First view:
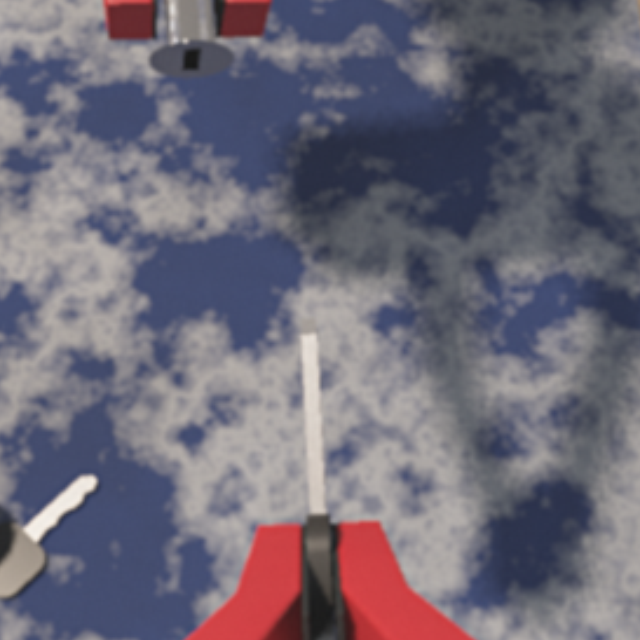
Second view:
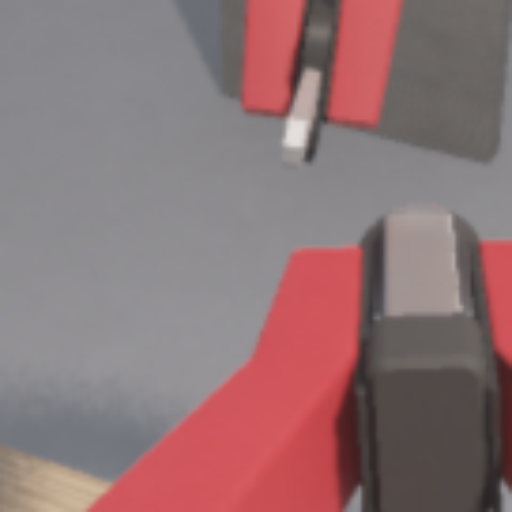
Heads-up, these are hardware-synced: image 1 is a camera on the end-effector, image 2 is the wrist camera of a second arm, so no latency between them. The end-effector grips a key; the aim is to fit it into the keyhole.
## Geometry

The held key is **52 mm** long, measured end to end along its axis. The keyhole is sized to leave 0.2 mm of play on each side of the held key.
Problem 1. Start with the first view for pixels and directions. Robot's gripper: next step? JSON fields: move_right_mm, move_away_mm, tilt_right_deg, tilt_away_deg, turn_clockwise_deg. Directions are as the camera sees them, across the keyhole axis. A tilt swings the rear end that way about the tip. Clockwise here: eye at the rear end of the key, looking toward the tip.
{"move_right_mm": -14.9, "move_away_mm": -1.4, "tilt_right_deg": 2, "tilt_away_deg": 0, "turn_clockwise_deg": 11}
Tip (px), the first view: (309, 319)
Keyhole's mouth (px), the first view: (191, 59)
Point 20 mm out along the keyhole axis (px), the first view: (200, 187)
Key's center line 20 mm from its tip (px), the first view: (315, 450)
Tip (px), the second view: (292, 154)
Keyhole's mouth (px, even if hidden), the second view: (420, 268)
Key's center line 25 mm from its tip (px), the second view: (307, 104)
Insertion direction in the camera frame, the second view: [-0.04, 0.28, -0.96]
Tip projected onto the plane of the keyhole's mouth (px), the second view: (270, 269)
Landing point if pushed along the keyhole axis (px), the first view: (288, 55)
